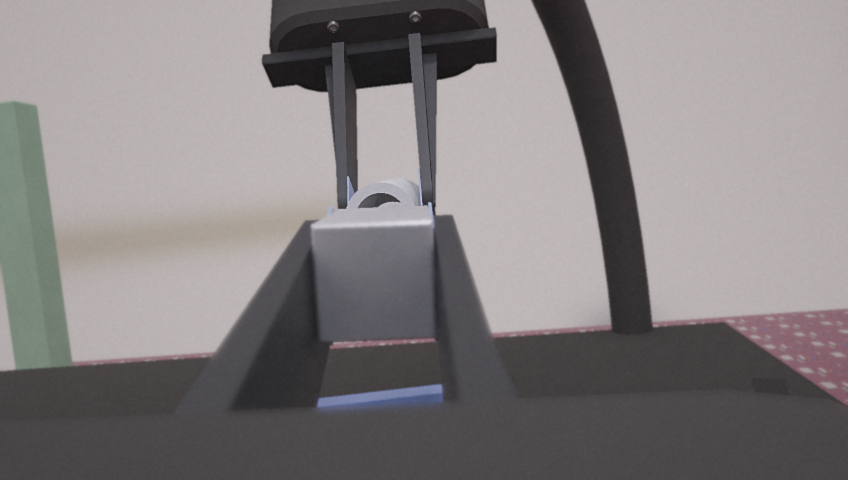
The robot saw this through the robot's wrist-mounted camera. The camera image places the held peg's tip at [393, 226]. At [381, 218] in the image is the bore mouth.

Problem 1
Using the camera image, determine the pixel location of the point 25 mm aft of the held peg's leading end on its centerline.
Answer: [390, 235]
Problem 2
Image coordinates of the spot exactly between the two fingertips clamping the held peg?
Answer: [383, 256]
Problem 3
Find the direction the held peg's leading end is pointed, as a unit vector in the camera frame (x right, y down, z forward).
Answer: [-0.02, -0.12, 0.99]
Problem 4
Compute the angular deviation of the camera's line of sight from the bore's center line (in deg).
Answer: 10.0
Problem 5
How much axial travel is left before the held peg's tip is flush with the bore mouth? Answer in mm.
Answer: Can't tell exactly when looking along the axis: probably 9 to 32 mm. A side view would help.
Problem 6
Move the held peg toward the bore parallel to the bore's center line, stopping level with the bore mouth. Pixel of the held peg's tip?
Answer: [400, 221]
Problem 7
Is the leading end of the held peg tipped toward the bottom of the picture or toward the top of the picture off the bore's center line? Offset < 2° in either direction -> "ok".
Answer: ok
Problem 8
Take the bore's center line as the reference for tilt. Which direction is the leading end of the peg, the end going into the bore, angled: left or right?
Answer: left
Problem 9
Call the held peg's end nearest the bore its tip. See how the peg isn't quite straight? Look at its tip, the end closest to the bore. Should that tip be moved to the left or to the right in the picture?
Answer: Right
